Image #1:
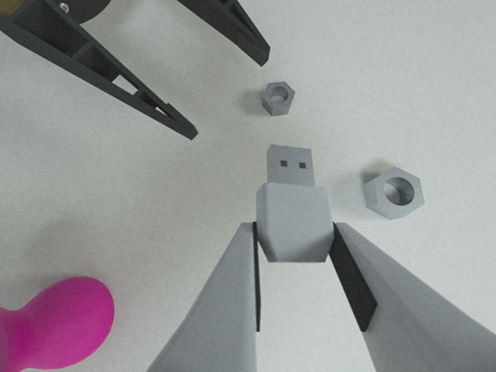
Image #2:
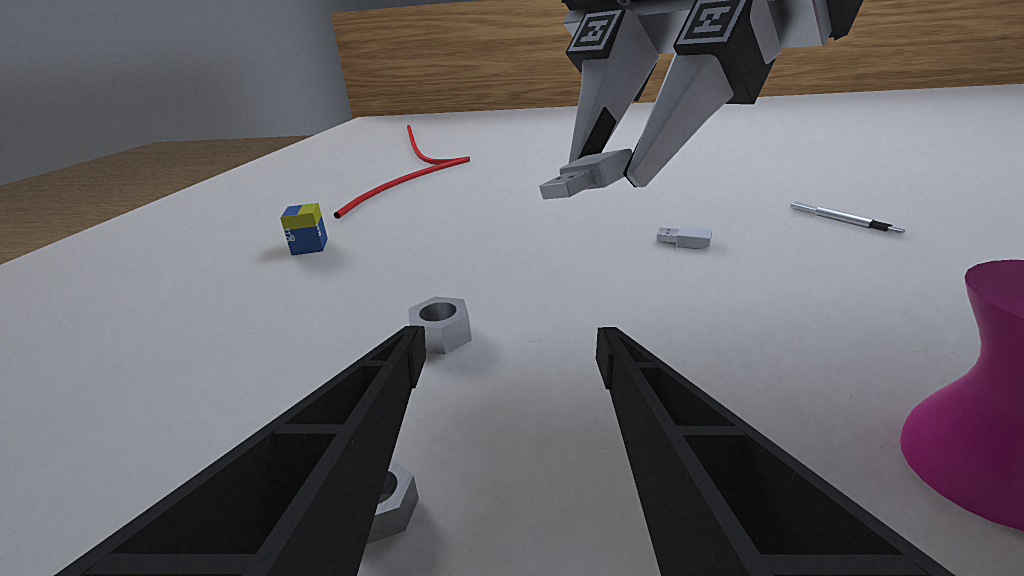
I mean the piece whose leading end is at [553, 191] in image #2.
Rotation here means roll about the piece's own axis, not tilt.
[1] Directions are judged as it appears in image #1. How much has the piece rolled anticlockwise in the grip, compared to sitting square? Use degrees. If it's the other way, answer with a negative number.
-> -13.1
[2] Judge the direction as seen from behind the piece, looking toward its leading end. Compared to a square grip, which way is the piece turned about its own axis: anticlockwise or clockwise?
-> Clockwise
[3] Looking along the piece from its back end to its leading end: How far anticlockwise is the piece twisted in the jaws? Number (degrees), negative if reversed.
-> -13.1
